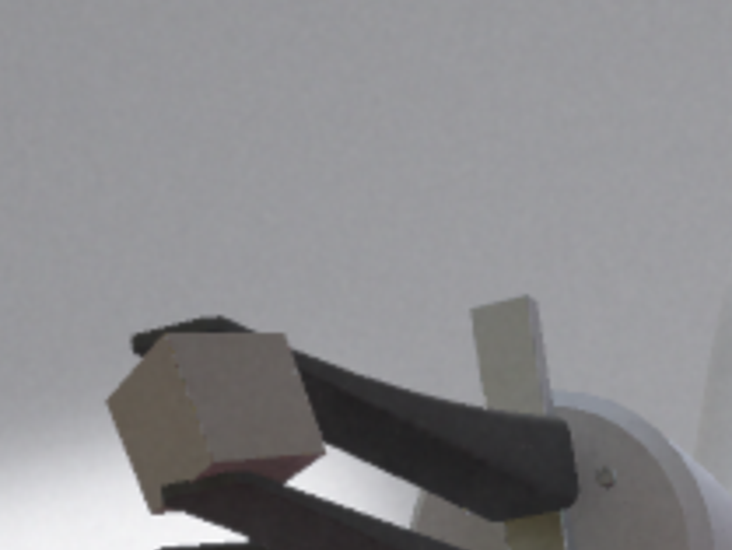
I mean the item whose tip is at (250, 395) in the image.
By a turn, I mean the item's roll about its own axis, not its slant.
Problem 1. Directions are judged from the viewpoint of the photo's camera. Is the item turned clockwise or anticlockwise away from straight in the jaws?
anticlockwise

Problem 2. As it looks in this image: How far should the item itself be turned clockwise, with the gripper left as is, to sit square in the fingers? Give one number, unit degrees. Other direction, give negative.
11

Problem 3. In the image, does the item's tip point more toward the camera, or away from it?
toward

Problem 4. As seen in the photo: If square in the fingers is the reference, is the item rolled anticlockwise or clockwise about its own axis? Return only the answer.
anticlockwise

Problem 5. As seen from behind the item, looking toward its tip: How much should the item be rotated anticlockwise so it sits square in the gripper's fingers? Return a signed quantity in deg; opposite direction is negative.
11
